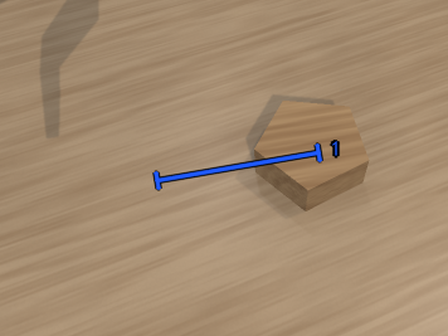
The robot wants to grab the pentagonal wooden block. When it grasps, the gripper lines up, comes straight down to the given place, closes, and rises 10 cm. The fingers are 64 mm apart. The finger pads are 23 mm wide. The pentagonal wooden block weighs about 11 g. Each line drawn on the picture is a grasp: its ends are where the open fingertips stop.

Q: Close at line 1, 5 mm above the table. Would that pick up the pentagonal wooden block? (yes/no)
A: no
